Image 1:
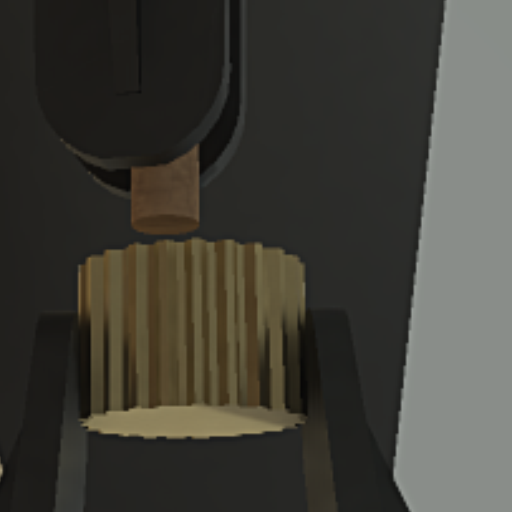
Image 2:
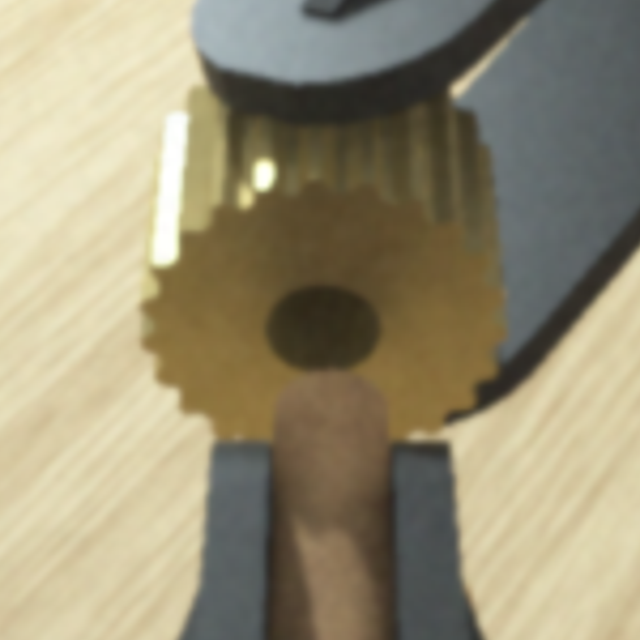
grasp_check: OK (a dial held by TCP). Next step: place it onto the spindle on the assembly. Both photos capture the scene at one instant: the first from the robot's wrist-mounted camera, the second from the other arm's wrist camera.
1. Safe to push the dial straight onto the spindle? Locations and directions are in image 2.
Not yet. Shift the dial 1 mm to the right and 3 mm further from the camera. Then push it straight on.
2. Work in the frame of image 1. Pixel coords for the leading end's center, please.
[191, 271]
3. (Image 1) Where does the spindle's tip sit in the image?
[165, 225]
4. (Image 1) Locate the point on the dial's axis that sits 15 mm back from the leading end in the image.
[193, 391]
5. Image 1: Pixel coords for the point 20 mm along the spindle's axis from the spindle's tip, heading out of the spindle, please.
[167, 383]
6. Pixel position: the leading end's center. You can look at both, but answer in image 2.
[323, 330]
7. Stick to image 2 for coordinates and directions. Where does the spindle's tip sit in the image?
[331, 413]
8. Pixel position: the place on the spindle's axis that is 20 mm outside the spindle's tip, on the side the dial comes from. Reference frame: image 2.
[331, 248]
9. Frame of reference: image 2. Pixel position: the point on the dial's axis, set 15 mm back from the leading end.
[323, 210]
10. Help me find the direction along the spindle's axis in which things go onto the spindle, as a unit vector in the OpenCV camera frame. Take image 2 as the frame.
[0.00, 0.68, -0.73]
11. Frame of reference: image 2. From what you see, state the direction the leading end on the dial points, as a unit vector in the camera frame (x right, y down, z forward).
[0.00, 0.68, -0.73]
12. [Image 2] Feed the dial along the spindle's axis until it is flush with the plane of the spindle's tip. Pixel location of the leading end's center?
[322, 382]
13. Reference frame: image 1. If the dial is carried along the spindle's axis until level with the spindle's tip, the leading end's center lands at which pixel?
[190, 224]
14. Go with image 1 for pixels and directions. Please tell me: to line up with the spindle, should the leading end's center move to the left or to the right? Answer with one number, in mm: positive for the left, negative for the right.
3
